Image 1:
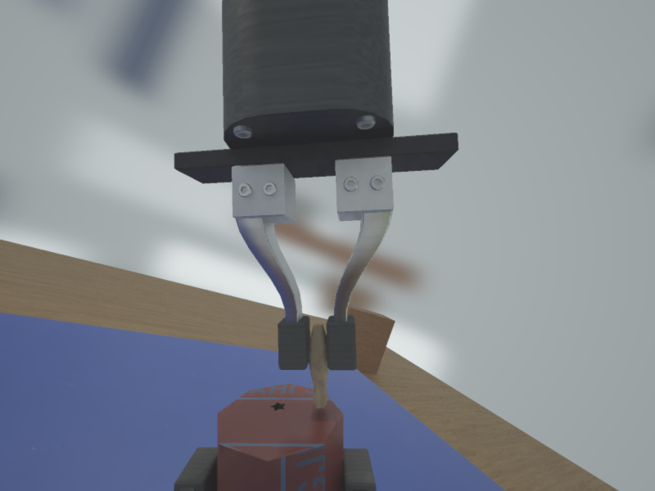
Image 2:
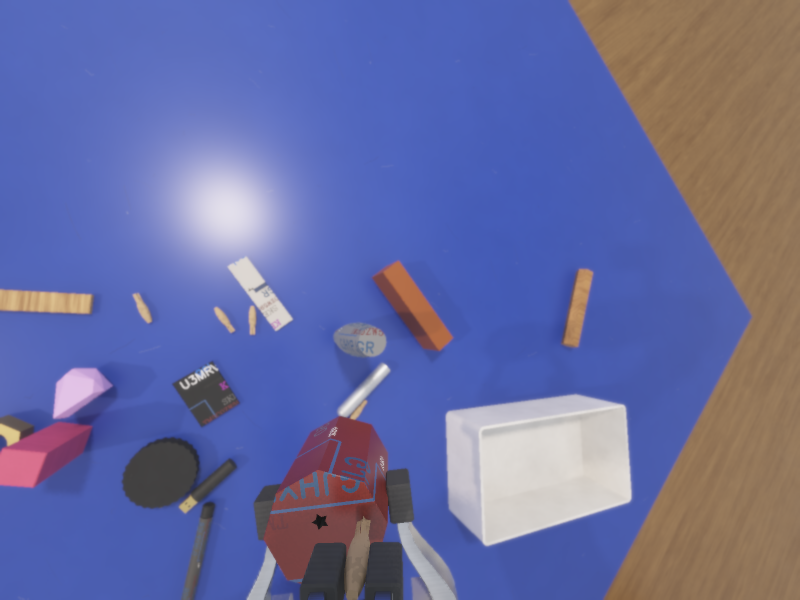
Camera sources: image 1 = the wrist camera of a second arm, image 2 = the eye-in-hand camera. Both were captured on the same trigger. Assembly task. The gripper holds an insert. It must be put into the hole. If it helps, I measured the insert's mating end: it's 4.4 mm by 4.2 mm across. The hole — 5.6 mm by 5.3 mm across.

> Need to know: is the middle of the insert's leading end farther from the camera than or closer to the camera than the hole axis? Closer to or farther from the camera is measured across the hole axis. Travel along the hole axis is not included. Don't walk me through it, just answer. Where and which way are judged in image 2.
closer
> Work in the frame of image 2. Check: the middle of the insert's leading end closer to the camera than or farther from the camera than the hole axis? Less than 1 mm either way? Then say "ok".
closer
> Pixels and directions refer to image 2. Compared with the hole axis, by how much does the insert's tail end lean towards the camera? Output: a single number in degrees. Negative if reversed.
+1
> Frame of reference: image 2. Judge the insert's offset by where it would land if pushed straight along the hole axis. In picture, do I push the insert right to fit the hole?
No
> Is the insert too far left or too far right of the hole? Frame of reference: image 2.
right
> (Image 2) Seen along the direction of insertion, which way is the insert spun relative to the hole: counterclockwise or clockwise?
It's spun clockwise.
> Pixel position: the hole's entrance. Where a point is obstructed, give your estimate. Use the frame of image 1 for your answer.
[278, 406]
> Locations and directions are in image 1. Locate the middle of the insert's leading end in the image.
[320, 405]
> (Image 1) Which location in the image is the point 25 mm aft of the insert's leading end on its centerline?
[318, 330]
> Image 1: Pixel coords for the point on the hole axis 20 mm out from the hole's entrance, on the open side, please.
[278, 347]
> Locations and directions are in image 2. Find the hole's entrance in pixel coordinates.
[320, 521]
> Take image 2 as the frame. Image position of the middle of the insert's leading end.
[364, 522]
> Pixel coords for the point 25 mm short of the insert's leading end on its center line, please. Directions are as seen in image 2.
[353, 588]
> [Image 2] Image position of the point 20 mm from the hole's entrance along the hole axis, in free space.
[305, 572]
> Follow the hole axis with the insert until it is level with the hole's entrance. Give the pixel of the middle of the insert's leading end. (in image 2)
[364, 520]
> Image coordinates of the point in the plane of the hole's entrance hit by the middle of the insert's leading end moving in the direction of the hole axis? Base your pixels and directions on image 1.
[320, 409]
